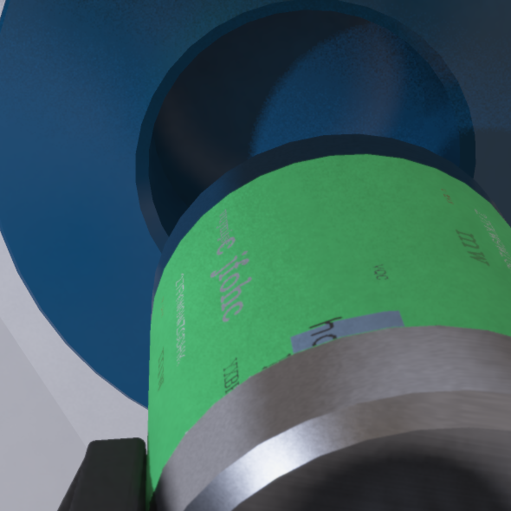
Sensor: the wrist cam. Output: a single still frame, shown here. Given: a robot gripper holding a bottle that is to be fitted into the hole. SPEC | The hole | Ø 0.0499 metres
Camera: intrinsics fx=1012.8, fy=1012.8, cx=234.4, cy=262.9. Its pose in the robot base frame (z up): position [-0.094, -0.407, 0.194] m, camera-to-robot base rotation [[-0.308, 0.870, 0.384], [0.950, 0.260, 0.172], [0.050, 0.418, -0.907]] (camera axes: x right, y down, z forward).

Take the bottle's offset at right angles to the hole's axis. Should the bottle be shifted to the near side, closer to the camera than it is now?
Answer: Yes
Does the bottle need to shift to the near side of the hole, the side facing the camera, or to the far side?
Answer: near
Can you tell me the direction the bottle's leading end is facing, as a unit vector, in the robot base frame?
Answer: [-0.08, -0.03, -1.00]
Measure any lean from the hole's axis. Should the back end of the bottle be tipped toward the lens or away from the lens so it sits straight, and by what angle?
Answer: Toward the lens, 5°
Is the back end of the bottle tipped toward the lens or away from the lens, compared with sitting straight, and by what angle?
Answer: Away from the lens, 5°
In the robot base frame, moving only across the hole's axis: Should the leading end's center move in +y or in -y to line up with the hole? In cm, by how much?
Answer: 0.27 cm -y
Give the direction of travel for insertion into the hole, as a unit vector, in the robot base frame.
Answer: [0.00, 0.00, -1.00]
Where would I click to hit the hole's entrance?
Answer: [306, 172]
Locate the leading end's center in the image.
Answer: [333, 296]
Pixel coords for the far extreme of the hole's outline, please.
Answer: [348, 304]
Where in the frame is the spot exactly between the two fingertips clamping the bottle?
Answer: [378, 473]
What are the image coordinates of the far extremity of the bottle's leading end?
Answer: [373, 419]
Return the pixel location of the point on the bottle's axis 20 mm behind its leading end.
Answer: [357, 385]
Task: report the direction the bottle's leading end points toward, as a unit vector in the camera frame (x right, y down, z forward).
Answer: [-0.06, -0.49, 0.87]
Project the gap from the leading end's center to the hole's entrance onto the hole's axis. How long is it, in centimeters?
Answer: 2.92 cm
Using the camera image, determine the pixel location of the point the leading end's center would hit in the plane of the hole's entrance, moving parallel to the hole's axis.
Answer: [308, 215]
